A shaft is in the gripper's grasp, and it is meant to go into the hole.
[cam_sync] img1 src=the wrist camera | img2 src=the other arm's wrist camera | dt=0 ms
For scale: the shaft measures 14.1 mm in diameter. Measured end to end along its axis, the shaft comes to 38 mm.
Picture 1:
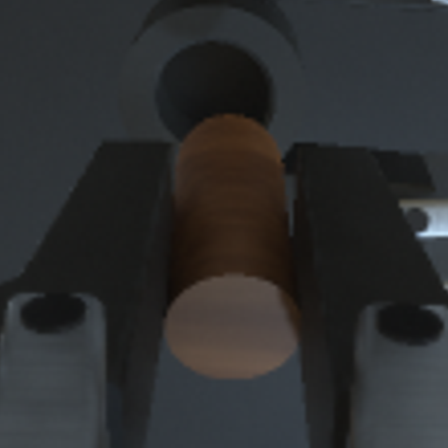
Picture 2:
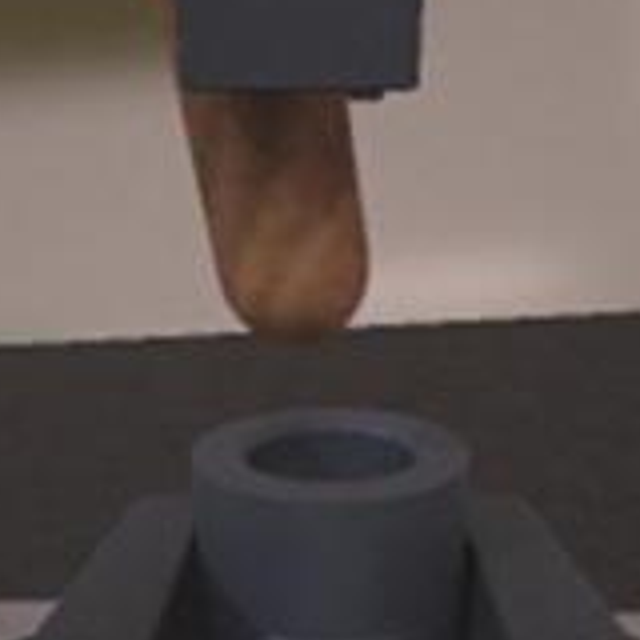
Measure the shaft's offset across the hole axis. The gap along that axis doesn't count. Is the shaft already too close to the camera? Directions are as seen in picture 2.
Yes
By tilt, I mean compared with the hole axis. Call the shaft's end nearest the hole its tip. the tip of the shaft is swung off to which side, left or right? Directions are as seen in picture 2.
right
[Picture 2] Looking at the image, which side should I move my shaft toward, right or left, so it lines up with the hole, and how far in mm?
Right, 2.2 mm
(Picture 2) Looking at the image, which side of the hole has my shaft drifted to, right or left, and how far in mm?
Left, 2.2 mm
